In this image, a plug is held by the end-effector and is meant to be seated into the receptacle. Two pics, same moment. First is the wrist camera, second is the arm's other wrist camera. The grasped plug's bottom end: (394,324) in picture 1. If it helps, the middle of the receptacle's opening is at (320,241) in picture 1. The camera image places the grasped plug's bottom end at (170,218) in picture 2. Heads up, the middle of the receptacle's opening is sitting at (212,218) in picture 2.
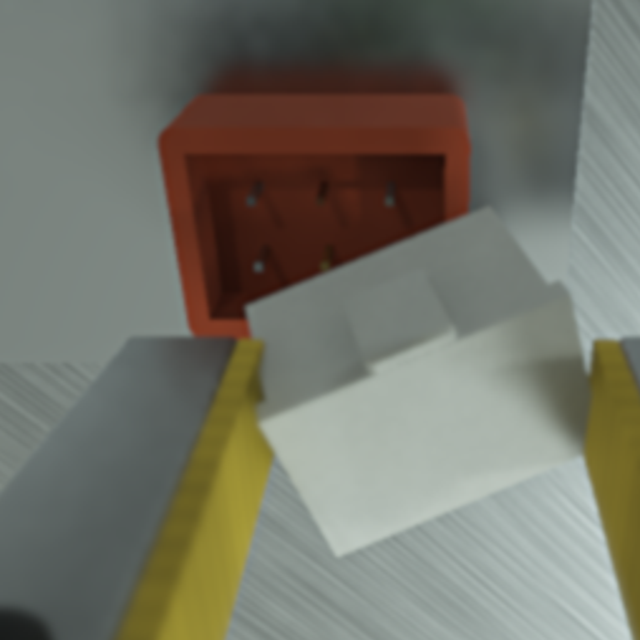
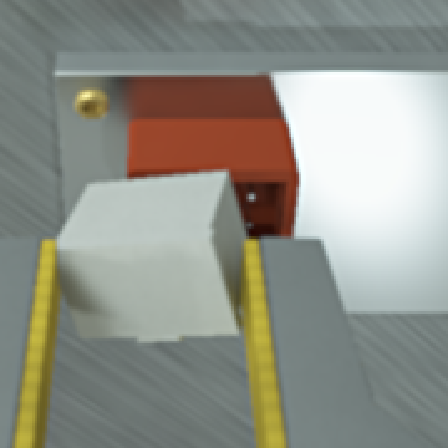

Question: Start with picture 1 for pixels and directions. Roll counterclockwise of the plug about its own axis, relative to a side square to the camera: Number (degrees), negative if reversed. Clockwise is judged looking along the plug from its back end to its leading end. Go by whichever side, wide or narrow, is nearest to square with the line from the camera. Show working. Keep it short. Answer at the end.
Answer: Across its leading end, its midline runs from (280,371) to (508,277)
Square to the camera, that would run from (282,375) to (507,273)
So it's rolled about 2° clockwise
Answer: -2
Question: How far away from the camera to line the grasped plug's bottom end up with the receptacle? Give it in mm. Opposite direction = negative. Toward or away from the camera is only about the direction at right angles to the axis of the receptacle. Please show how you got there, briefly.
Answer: Picture 1: leading end at (394,324), receptacle at (320,241)
Picture 2: leading end at (170,218), receptacle at (212,218)
Let g be the gap along the axis, d the offset away from picture 1's camera, and s the offset to the right in picture 1
s ≈ 7.4 mm
In picture 1 it looks 4.8 mm out along the axis: 0.37 g + 0.92 d - 0.12 s = 4.8
In picture 2 it looks -0.4 mm out along the axis: 0.71 g - 0.68 d - 0.21 s = -0.4
Solving: g = 5.4 mm, d = 4.0 mm
Answer: -4.0
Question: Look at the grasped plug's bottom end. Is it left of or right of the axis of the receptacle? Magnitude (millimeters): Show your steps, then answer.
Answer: Leading end at (394,324), receptacle at (320,241)
Gap along the axis ≈ 5.5 mm
Pushed straight in, it lands at (396,298)
Its miss has a component of 83.9 px right
Scale that way ≈ 11.34 px/mm
Offset = 83.9 / 11.34 = 7.4 mm
Answer: 7.4 mm right
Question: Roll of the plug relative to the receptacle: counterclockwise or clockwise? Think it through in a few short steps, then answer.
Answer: Across its leading end, its midline runs from (280,371) to (508,277)
Matched to the receptacle, that would run from (271,341) to (510,309)
So it's rolled about 18° counterclockwise
Answer: Counterclockwise
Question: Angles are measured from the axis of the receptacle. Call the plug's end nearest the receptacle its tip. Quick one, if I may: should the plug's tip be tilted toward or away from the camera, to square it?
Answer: Away
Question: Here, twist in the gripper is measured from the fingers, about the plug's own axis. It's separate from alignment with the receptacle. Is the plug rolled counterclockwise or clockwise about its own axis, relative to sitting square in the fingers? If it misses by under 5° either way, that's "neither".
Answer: Counterclockwise
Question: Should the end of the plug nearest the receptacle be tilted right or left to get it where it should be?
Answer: right
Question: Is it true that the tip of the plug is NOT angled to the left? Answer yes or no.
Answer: no
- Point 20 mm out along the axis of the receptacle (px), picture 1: (291,347)
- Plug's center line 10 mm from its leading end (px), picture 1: (425,392)
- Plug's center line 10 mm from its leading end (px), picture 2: (152,264)
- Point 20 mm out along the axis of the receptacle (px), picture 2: (221,326)
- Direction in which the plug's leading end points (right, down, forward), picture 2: [0.26, -0.44, 0.86]
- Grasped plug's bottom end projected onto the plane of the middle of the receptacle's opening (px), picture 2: (169,192)
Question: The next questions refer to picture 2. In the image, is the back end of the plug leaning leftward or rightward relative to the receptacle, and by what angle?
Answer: Leftward, 15°
